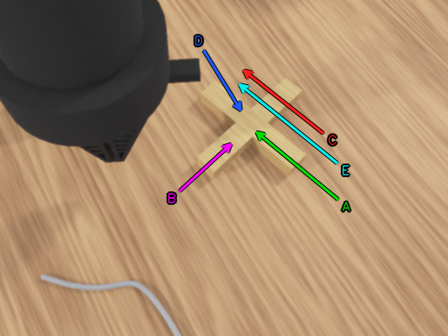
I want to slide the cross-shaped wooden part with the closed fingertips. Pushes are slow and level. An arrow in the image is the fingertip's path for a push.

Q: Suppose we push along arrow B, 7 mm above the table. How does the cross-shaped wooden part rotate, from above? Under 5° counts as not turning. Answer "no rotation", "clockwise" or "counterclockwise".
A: no rotation
